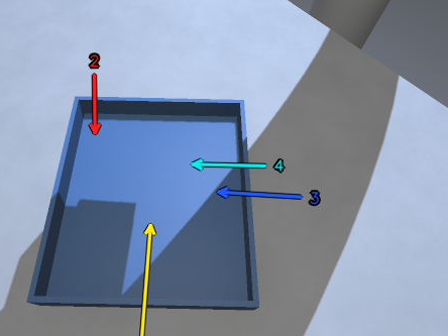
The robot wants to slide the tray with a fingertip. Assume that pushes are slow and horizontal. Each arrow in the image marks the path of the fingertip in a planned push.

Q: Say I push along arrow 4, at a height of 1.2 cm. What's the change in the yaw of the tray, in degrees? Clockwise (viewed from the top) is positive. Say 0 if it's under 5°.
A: -9

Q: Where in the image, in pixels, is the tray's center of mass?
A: [154, 193]

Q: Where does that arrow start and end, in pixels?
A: From [265, 165] to [193, 164]
